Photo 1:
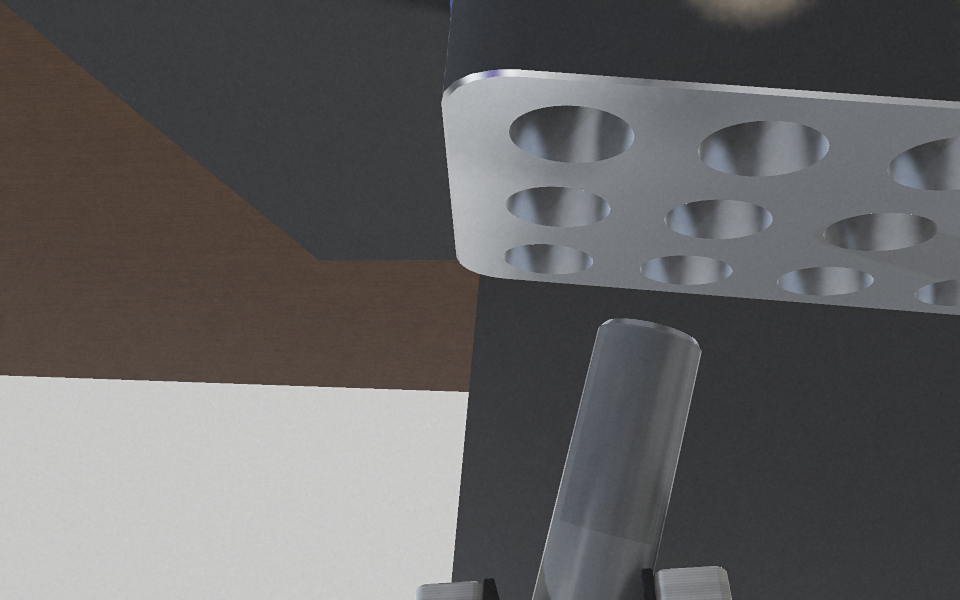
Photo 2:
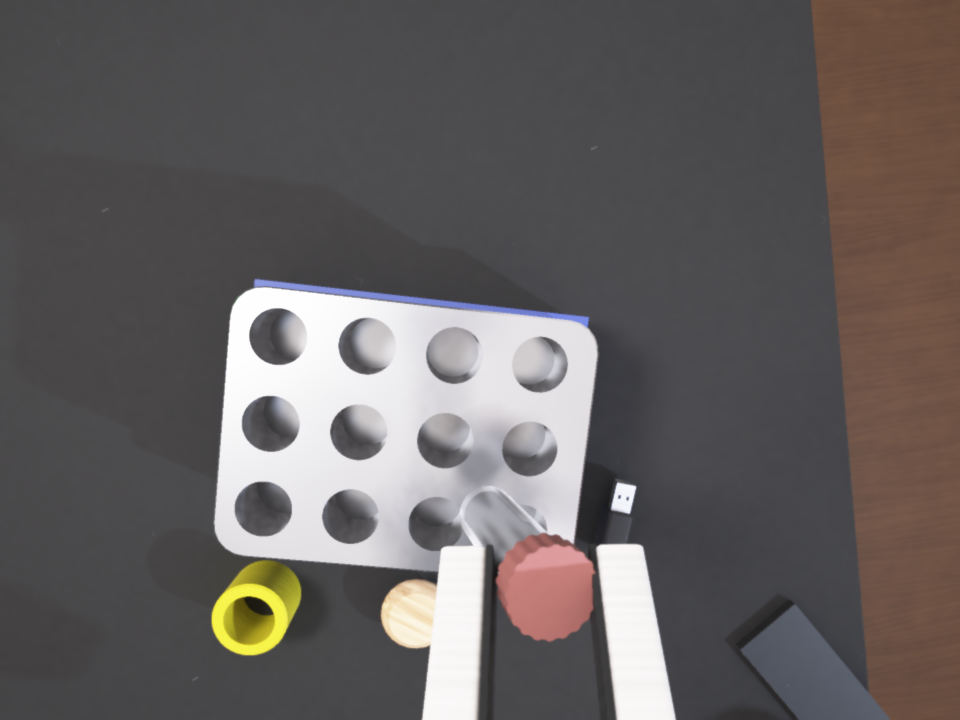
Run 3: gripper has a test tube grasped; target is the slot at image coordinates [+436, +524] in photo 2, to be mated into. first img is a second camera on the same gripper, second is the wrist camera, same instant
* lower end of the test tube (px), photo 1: [650, 334]
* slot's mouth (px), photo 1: [762, 150]
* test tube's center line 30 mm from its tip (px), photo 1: [603, 538]
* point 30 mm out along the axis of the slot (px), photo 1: [761, 359]
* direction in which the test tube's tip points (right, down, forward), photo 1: [0.26, -0.94, 0.24]
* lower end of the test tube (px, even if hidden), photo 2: [485, 512]
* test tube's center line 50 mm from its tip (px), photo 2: [548, 588]
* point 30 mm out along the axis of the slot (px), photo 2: [434, 562]
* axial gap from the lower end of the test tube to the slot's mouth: 24 mm
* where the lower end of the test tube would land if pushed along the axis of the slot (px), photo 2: [480, 487]
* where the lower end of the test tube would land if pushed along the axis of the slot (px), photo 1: [656, 181]
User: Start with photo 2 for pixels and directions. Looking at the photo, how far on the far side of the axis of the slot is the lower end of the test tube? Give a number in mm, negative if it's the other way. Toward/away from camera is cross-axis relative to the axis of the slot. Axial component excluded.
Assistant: -10
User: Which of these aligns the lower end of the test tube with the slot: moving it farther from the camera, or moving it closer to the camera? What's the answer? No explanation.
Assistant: farther
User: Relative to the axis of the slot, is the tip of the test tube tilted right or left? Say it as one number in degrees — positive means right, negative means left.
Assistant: -10
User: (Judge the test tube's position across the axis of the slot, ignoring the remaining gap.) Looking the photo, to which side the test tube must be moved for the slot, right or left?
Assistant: Left
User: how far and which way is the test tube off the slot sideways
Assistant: 15 mm right
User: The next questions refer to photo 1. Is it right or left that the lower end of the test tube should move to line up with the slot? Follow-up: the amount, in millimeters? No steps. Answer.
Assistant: right, 15 mm
